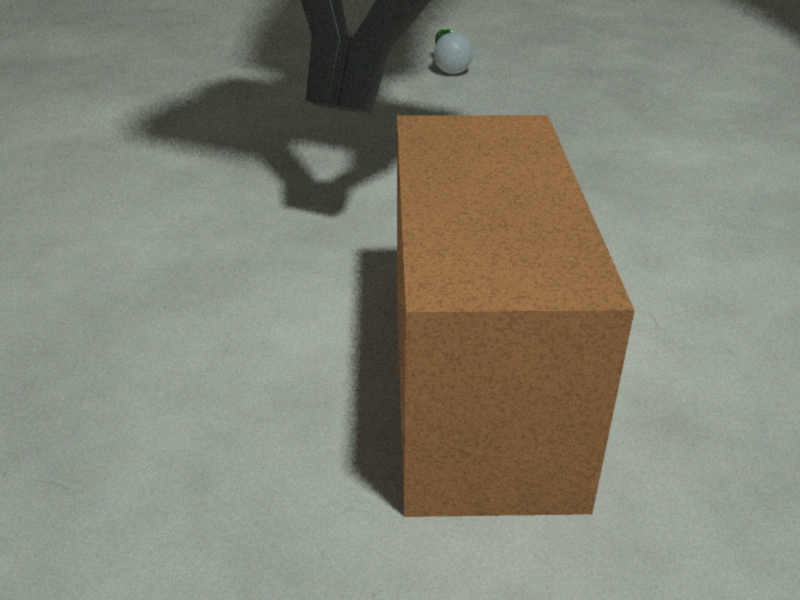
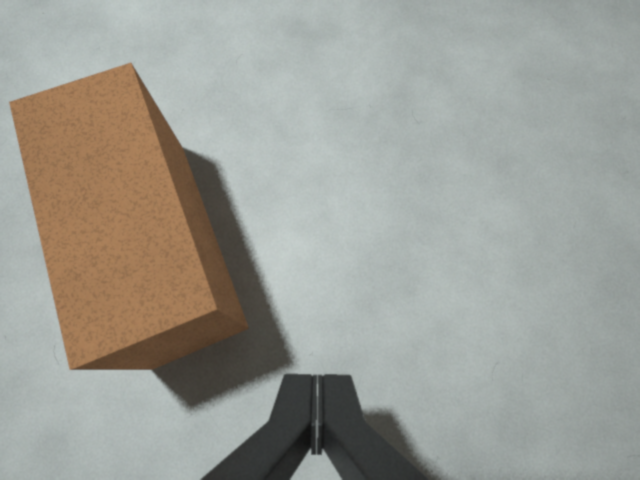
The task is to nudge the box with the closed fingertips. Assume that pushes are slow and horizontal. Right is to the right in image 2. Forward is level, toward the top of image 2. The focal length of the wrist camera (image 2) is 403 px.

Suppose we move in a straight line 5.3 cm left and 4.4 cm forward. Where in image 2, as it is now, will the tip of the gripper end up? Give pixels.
(160, 247)

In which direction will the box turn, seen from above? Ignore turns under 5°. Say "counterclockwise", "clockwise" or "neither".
neither

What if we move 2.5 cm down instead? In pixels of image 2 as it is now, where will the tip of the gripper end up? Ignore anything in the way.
(317, 384)

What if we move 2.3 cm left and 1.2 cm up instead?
(232, 389)

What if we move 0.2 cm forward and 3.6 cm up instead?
(317, 385)
